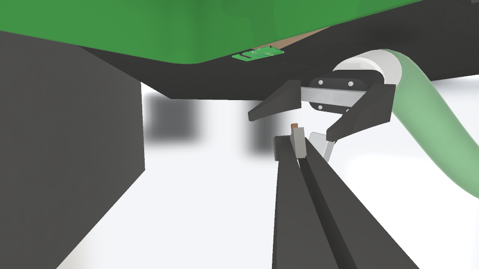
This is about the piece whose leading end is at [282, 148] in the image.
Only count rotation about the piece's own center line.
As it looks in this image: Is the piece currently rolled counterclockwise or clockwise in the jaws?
Counterclockwise
